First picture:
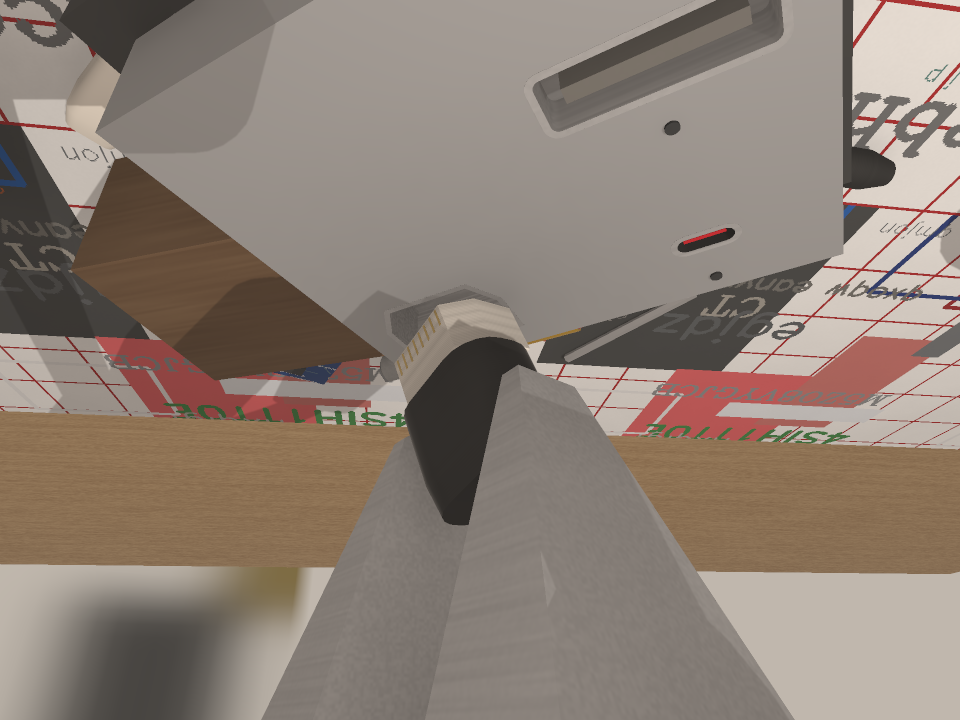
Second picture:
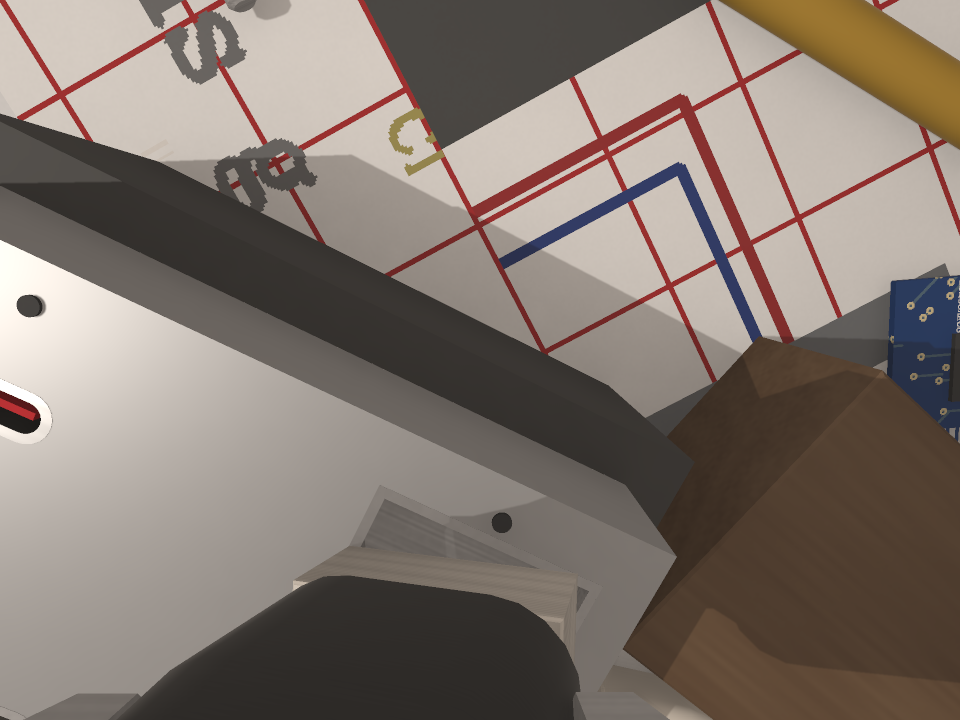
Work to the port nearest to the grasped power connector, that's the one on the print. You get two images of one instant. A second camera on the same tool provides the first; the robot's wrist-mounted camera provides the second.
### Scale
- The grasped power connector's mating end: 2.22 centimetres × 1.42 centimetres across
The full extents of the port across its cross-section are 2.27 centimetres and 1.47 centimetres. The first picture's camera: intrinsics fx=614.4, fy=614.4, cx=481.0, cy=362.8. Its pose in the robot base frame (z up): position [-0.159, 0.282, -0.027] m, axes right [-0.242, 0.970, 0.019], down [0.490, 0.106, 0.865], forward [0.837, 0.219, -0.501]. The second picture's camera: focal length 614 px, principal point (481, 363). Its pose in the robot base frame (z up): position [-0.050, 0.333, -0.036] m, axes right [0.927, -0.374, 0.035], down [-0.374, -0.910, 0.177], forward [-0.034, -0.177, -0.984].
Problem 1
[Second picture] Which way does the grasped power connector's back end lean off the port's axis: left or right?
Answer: Left
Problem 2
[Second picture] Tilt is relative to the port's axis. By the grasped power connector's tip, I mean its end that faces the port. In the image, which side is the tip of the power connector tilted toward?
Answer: Right
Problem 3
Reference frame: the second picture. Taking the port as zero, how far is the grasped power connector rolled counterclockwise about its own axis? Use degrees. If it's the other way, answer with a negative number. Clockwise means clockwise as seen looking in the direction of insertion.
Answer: 26
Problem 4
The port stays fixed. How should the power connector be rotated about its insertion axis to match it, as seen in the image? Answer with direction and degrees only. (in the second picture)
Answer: clockwise 26 degrees
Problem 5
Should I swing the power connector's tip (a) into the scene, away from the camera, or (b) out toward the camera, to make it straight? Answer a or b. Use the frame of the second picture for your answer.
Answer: b
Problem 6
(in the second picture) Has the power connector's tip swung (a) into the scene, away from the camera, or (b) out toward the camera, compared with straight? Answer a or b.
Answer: a
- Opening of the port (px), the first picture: (446, 321)
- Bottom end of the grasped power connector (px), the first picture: (446, 341)
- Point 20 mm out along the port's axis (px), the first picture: (445, 417)
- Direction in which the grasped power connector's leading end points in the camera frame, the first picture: [-0.33, -0.75, 0.58]
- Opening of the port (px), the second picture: (456, 606)
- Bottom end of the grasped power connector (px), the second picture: (456, 633)
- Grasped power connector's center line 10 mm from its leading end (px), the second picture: (418, 687)
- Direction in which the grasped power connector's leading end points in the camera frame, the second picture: [0.25, 0.01, 0.97]
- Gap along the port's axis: 4.5 mm
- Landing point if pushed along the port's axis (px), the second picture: (456, 606)
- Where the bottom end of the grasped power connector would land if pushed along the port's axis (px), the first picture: (446, 321)
